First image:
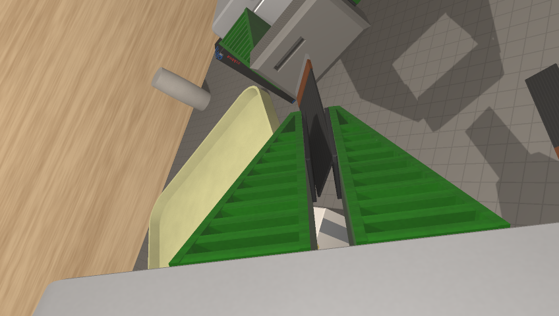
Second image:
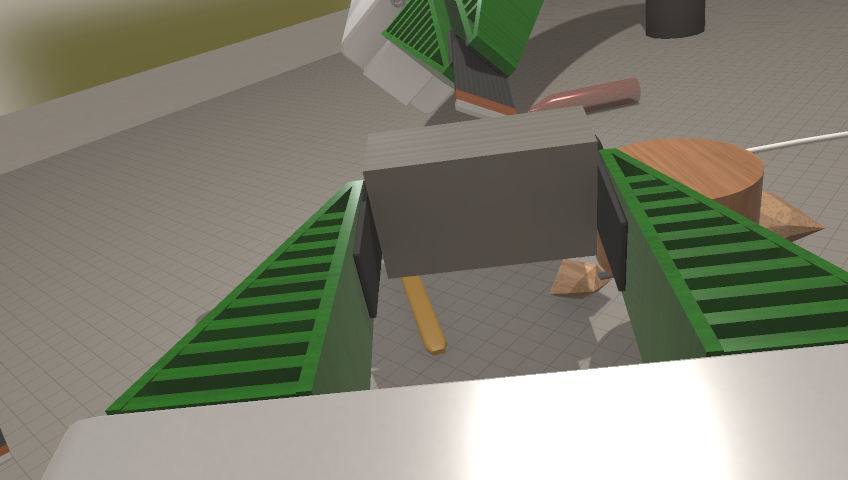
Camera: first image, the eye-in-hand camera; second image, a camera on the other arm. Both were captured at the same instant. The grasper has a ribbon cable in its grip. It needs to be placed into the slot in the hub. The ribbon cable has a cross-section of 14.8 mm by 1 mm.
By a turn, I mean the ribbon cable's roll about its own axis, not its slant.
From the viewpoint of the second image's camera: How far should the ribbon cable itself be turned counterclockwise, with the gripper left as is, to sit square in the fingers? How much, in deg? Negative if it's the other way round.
-21
